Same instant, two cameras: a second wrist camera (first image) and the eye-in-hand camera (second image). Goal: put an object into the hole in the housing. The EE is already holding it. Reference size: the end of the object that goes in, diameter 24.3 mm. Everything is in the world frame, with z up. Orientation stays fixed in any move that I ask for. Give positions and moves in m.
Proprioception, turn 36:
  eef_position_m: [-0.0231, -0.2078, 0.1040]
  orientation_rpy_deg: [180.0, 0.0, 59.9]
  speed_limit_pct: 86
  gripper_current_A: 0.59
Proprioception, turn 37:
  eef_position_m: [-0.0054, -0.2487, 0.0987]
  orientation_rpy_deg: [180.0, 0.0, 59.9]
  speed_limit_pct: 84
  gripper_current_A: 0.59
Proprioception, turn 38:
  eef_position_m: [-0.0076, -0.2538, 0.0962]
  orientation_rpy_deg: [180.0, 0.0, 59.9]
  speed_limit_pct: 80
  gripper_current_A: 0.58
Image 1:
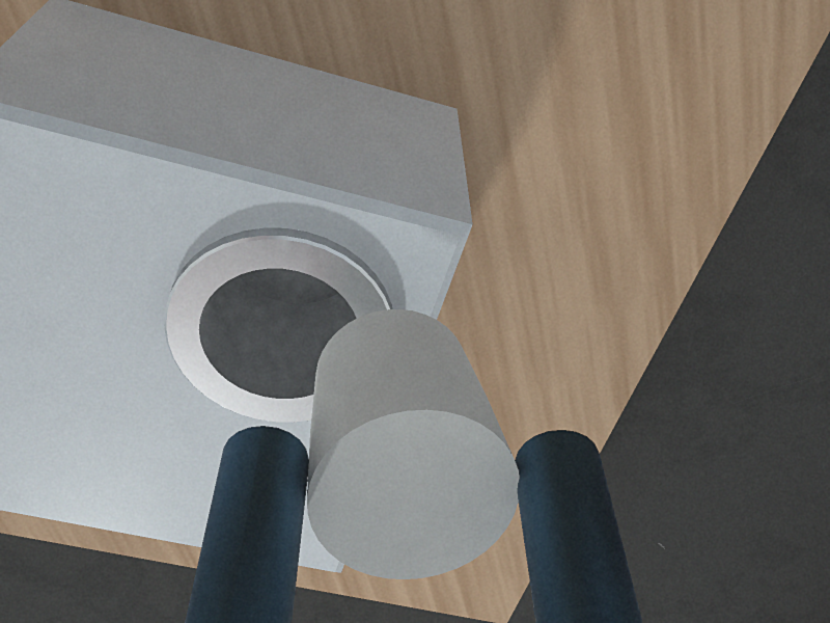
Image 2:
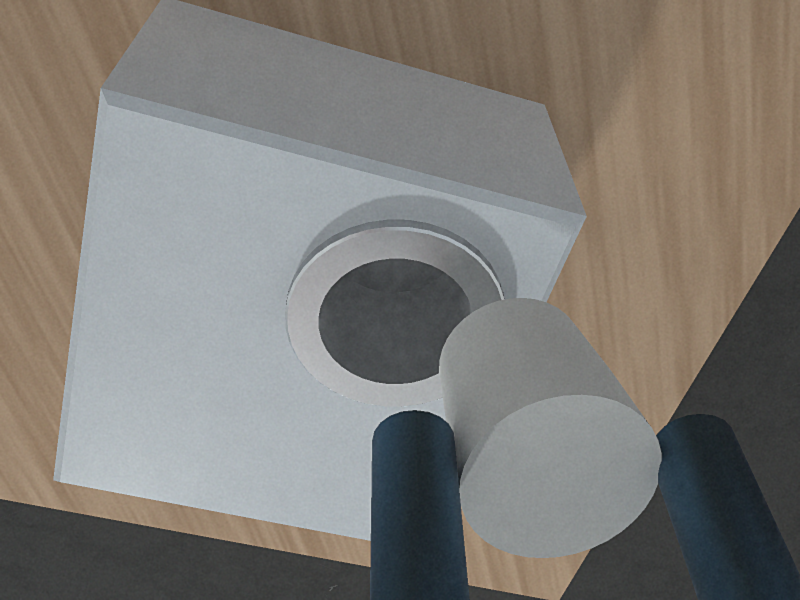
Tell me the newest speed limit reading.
80%

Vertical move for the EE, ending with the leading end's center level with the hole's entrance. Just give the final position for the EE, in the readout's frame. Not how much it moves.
[-0.0076, -0.2538, 0.0860]

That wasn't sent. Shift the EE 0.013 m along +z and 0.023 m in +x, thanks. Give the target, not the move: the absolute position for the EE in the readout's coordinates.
[0.0154, -0.2538, 0.1092]
